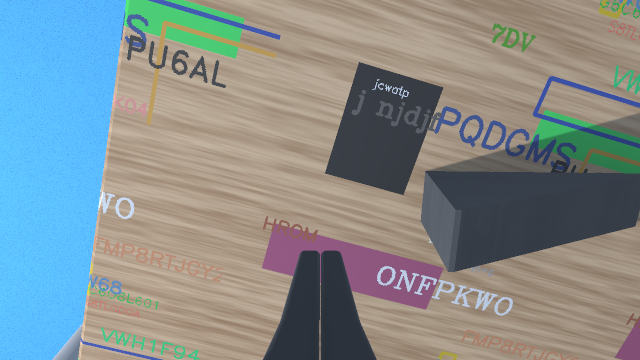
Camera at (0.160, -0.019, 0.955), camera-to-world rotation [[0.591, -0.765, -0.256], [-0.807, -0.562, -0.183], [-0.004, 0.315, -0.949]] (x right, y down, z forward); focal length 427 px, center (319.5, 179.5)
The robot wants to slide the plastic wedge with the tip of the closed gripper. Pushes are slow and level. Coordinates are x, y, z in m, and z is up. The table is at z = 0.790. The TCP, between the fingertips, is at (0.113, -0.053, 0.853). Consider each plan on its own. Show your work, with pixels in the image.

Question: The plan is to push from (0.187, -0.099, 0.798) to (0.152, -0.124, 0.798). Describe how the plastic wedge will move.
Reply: Center of mass: (513, 210)
Path: (541, 111) to (522, 219)
Looking along the push, its line passes 0.007 m left of the center of mass.
Pushing on the left turns it clockwise.
Answer: It slides, and turns clockwise by about 25° (seen from above).

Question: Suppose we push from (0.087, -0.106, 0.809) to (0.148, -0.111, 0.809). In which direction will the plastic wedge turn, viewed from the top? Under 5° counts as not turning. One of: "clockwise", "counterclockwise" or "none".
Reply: Center of mass: (513, 210)
Path: (389, 324) to (505, 220)
Looking along the push, its line passes 0.002 m left of the center of mass.
The fingertip meets that side 41° from head-on, so it slides along it, and the force ends up left of the center of mass.
That turns it clockwise.
Answer: clockwise

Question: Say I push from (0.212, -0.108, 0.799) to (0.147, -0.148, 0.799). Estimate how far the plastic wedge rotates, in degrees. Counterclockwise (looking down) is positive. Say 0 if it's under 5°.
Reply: Center of mass: (513, 210)
Path: (613, 69) to (557, 262)
Looking along the push, its line passes 0.025 m left of the center of mass.
Pushing on the left turns it clockwise.
Answer: -49
